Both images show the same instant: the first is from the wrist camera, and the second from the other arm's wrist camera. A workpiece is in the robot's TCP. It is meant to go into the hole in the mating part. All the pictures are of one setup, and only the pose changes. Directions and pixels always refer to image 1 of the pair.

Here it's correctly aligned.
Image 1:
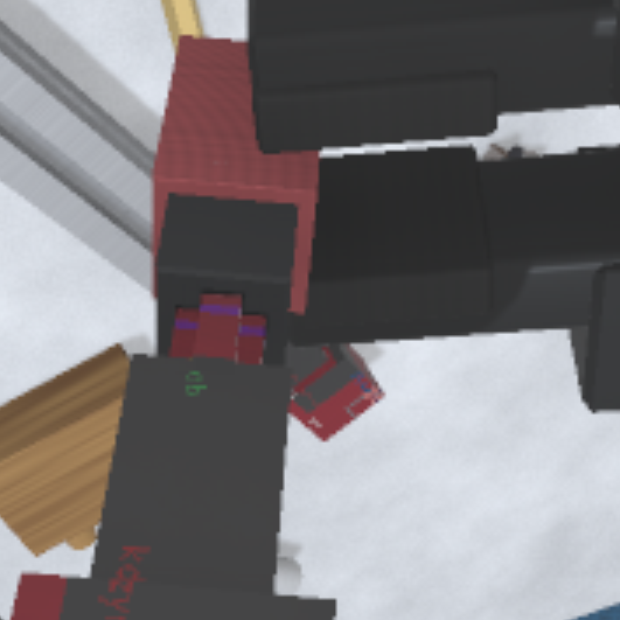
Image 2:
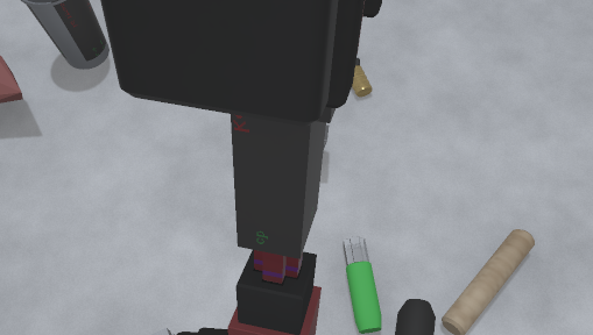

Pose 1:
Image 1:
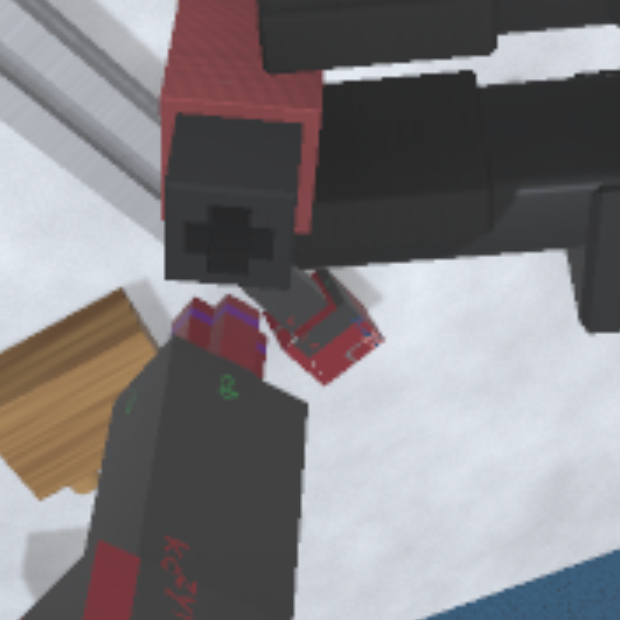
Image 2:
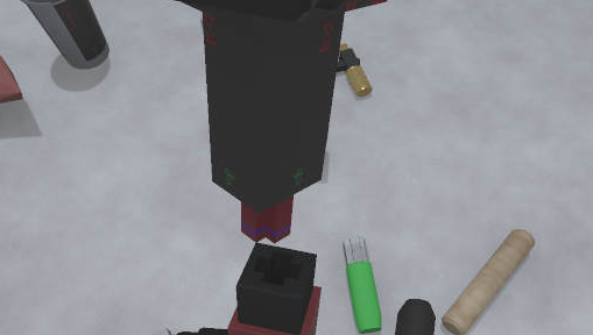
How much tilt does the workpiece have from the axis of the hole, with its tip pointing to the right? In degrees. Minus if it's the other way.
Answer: 0.4
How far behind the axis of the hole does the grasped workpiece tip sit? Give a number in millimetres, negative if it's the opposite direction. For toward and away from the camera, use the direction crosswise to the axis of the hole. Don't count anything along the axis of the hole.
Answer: 2.2
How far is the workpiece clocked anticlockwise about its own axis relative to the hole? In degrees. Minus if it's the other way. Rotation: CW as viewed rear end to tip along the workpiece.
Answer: -30.6
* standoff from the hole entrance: 8.5 mm

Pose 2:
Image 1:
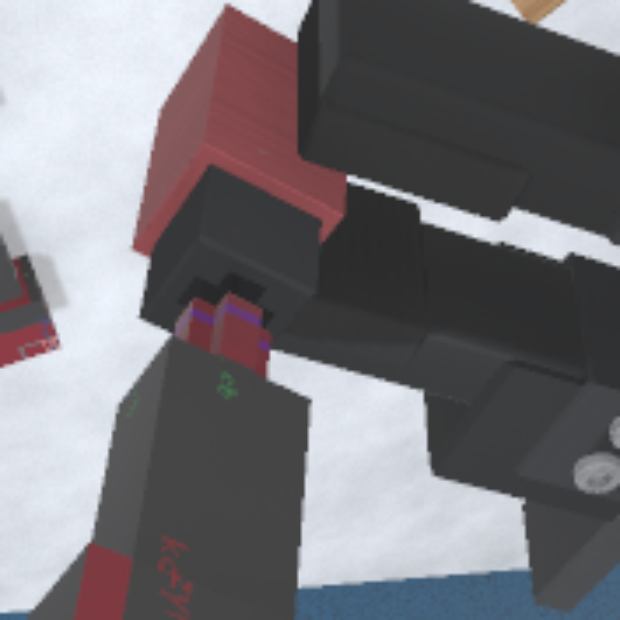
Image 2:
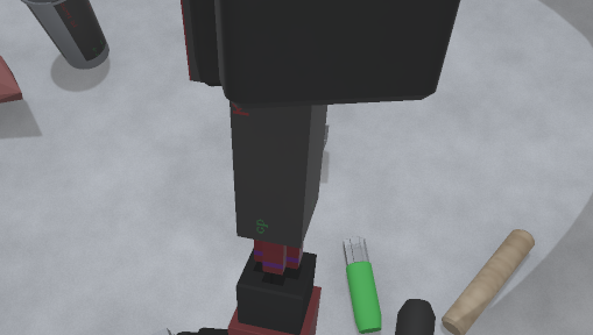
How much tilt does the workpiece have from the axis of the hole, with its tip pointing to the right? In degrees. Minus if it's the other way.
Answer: 0.2
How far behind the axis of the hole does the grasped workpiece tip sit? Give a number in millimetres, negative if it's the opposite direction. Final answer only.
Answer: 0.0
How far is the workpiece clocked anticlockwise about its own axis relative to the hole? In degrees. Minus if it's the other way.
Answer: 0.0
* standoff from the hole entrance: 2.2 mm

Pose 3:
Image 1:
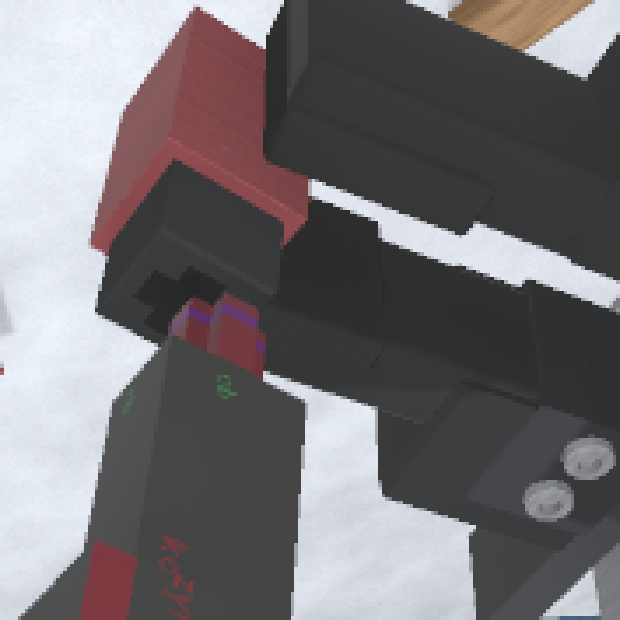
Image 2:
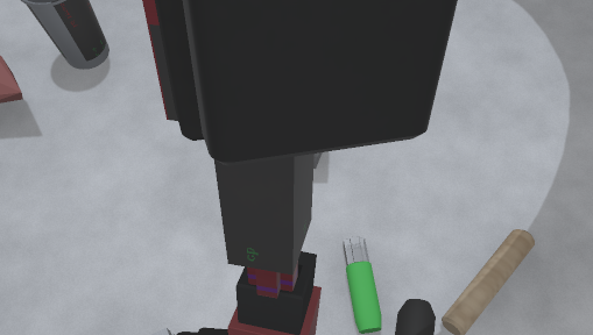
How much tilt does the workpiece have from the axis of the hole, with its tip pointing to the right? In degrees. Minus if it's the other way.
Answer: -0.3
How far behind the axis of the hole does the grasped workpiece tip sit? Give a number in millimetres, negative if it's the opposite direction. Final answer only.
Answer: 1.4
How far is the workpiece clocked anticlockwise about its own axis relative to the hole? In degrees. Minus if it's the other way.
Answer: 0.2
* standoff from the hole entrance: 0.3 mm
